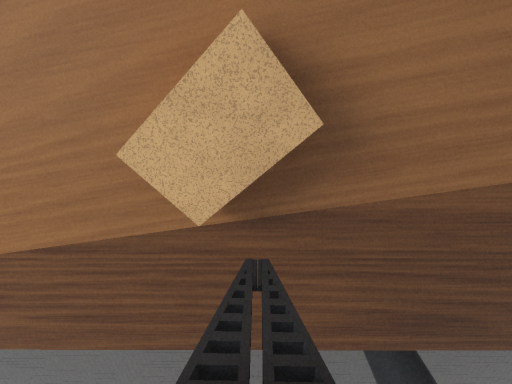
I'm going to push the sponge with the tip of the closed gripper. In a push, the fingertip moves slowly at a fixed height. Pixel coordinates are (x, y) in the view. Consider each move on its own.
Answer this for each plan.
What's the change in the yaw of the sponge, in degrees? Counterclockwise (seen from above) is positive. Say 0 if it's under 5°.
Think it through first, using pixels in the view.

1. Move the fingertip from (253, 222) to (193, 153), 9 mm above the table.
Center of mass: (220, 136)
Looking along the push, its line passes 22 mm left of the center of mass.
Pushing on the left turns it clockwise.
Answer: -34

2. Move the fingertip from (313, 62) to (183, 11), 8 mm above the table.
Center of mass: (220, 136)
Looking along the push, its line passes 52 mm right of the center of mass.
Pushing on the right turns it counterclockwise.
Answer: 23
